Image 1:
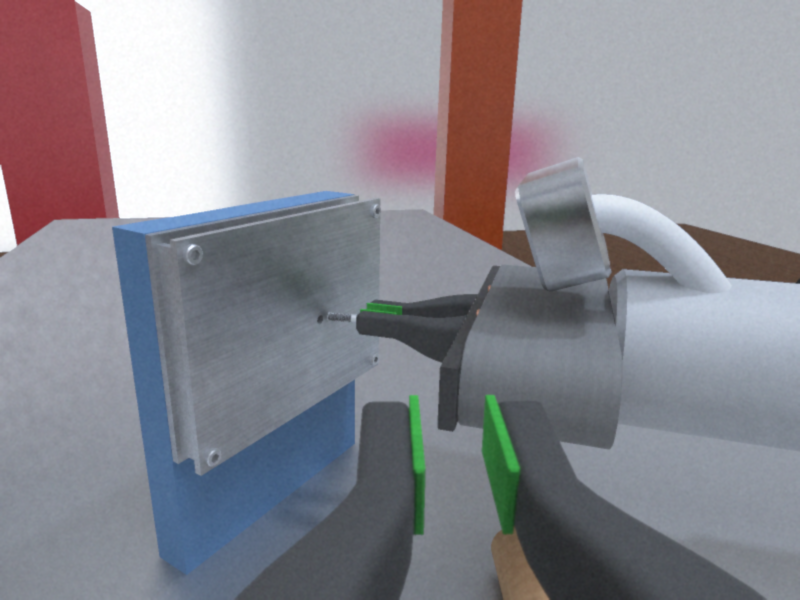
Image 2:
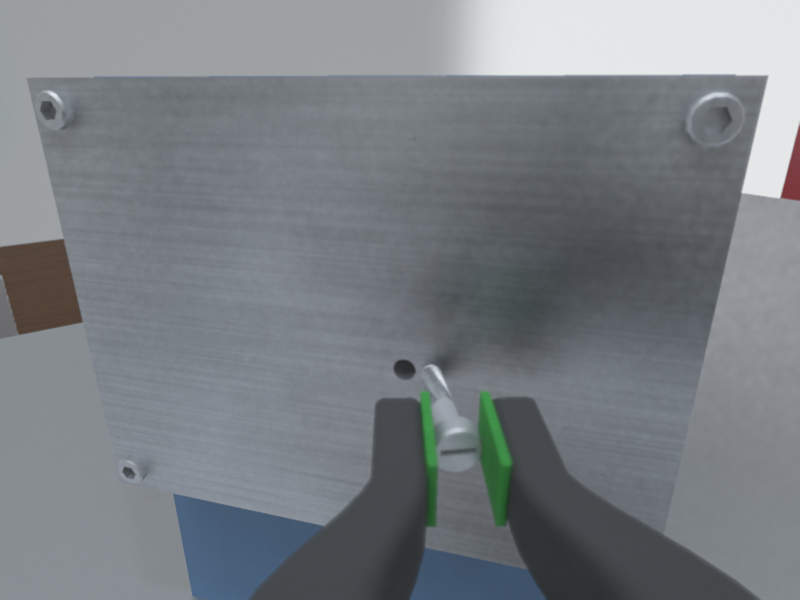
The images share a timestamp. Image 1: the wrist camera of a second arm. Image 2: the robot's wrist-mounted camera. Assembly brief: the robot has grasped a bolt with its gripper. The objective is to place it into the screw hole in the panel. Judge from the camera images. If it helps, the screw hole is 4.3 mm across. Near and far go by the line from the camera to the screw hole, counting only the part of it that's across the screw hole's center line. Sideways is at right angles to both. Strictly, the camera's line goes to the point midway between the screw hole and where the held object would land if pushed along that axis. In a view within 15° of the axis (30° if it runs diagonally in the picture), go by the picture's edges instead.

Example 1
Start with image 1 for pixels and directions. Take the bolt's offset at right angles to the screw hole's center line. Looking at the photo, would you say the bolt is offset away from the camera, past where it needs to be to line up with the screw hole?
Yes
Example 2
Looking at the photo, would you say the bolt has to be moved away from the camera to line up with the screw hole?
No
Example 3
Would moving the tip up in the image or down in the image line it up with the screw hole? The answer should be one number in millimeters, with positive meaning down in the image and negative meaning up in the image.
2.5
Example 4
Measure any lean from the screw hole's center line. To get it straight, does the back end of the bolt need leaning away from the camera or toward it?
Toward the camera
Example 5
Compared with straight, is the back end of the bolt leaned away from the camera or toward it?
Away from the camera
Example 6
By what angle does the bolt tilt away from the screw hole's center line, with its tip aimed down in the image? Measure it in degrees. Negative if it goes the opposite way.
9
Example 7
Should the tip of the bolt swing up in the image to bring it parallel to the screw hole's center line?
yes
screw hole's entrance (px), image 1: (320, 319)
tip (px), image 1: (328, 316)
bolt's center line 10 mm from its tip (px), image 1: (349, 318)
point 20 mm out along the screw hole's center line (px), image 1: (355, 329)
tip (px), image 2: (430, 374)
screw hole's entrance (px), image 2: (404, 369)
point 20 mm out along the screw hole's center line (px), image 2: (370, 431)
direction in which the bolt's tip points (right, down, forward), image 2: [-0.13, -0.37, 0.92]
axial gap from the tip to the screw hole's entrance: 0.8 mm
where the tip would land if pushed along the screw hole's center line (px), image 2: (431, 372)
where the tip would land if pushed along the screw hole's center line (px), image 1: (327, 316)
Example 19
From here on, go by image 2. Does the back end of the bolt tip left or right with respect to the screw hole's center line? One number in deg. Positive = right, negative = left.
21
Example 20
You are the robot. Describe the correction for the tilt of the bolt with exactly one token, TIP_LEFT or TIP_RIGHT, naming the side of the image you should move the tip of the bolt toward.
TIP_RIGHT
